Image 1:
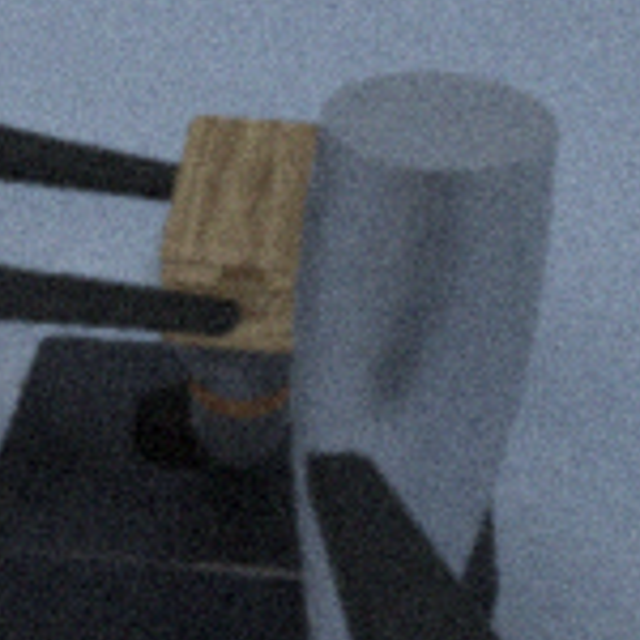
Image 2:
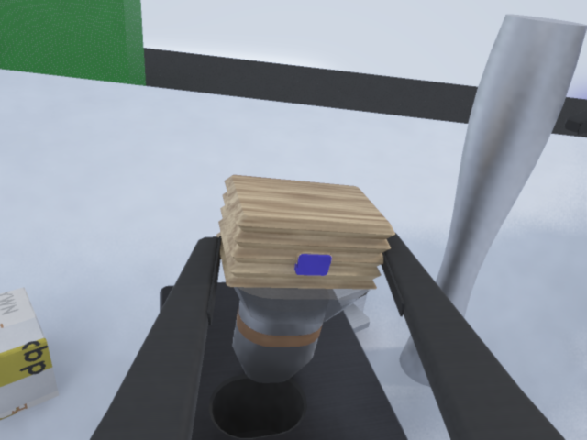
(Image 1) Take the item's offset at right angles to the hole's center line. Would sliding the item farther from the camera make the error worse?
No
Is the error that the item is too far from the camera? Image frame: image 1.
No
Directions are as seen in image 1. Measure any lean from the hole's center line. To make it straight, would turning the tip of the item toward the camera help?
Yes
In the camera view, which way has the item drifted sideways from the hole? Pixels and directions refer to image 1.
To the right
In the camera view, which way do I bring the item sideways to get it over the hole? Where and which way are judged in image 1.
To the left
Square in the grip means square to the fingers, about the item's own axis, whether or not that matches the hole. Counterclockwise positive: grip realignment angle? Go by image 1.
-11°
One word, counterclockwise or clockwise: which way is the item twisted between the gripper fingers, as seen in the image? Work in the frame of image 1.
counterclockwise
